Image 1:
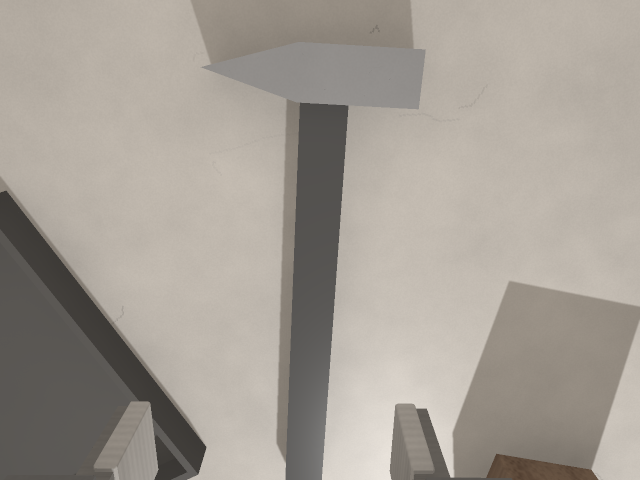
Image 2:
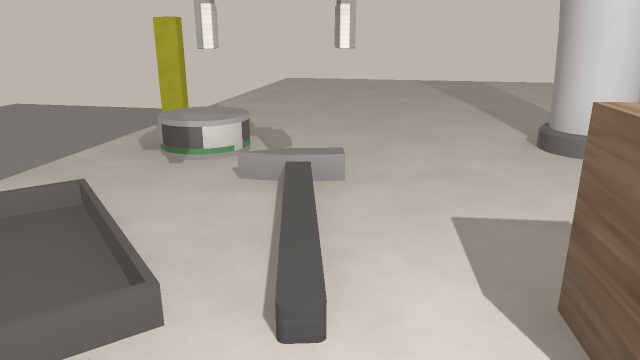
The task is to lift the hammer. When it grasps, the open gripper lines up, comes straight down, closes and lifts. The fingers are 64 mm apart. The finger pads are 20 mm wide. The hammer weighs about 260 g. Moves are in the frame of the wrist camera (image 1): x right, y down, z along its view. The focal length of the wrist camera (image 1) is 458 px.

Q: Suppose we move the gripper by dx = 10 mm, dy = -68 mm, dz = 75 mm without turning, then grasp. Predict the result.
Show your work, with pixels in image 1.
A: Open fingertips: (240, 204) and (388, 206)
Their height above the table: 8 mm
Way in: clear.
The fingers overlap it by 7 mm from their tips.
Width at the pads: 19 mm
Once gripped, the pads press on it head-on.
Weight: about 260 g
Center of mass: (329, 114), 38 mm horizontally from the middle of where it's gripped
The pads can hold that.
Answer: It's held firmly, and lifts cleanly.

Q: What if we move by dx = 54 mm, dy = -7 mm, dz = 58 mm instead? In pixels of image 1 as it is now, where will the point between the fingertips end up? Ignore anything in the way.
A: (425, 355)

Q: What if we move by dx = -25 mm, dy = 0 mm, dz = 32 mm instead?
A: (208, 396)

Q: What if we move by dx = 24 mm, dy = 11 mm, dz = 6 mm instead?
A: (360, 468)

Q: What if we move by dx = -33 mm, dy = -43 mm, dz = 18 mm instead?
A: (171, 273)

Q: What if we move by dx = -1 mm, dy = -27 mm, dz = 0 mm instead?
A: (270, 335)

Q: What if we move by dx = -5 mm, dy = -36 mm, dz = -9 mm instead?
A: (248, 308)
